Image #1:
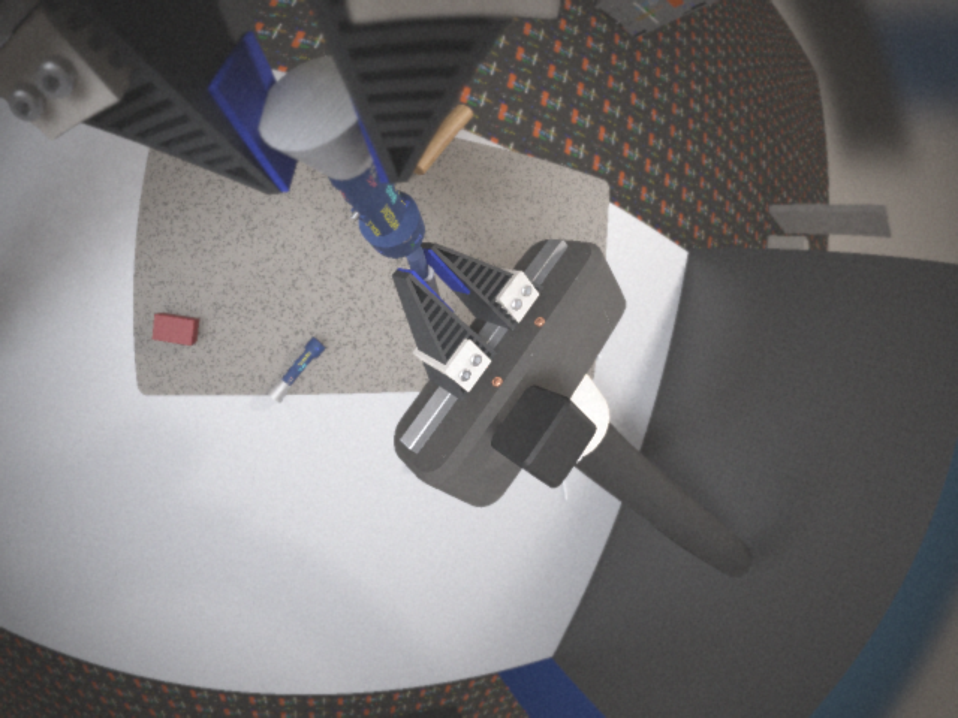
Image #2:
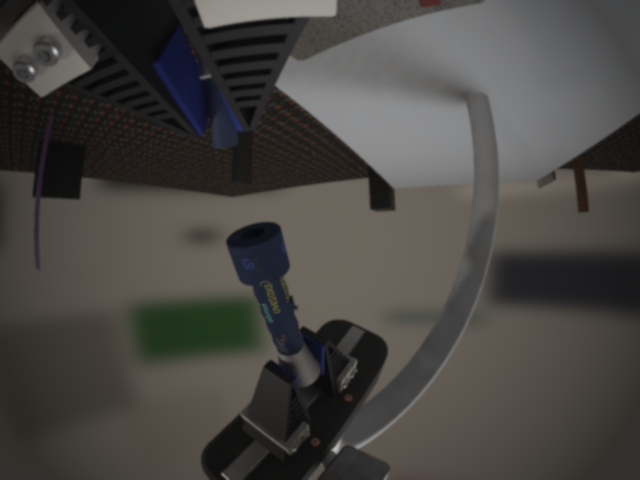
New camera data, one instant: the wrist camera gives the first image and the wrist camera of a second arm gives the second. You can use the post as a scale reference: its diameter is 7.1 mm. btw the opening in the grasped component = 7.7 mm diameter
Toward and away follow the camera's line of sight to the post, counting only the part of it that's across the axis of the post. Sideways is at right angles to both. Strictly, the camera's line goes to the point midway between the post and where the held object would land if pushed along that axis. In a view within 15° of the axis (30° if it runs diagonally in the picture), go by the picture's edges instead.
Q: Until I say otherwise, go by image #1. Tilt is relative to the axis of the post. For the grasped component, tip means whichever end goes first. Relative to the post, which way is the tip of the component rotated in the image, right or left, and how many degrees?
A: Right, 4 degrees
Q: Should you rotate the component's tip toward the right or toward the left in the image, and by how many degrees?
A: Toward the left, 4°
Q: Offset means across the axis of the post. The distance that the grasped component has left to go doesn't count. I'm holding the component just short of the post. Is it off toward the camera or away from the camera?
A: It's off toward the camera.
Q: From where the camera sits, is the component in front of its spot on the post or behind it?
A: in front
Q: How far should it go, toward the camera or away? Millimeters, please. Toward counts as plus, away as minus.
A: -5 mm
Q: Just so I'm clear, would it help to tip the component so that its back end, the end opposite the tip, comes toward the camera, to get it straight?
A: No
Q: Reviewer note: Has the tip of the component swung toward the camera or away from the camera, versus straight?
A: The tip has swung 11° away from the camera.
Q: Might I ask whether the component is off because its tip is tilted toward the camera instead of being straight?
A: No
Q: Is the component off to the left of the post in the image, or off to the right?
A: It's off to the left.
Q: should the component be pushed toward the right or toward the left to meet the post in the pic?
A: toward the right
